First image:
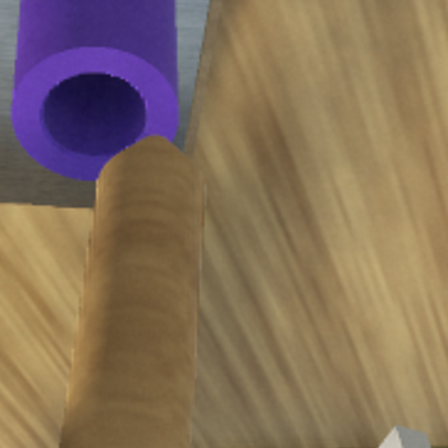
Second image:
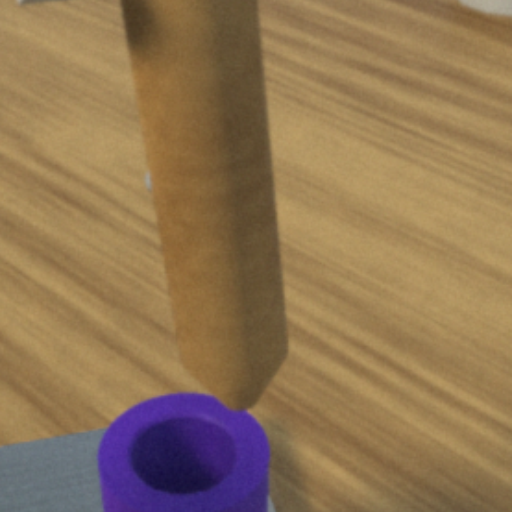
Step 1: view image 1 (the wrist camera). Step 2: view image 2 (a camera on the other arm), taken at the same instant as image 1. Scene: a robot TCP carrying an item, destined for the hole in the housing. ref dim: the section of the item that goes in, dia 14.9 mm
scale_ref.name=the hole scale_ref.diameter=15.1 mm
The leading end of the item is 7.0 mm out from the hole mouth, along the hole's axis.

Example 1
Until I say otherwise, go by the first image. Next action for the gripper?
Tilt the item's back end 4° right and 5° farther from the camera, pivoting on its tip. Move the item 8.7 mm left and 0.6 mm farther from the camera. Then slide it straight in.
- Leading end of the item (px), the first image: (155,149)
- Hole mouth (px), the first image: (94,118)
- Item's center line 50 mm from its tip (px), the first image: (127,424)
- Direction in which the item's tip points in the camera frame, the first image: [0.09, -0.80, 0.59]
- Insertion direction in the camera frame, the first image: [0.02, -0.85, 0.52]
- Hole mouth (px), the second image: (184,451)
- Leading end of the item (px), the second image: (240,399)
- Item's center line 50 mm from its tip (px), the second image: (197,65)
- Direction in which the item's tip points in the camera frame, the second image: [0.06, 0.79, 0.61]
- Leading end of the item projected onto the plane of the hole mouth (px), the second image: (240,434)
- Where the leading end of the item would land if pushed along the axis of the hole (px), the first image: (154,115)
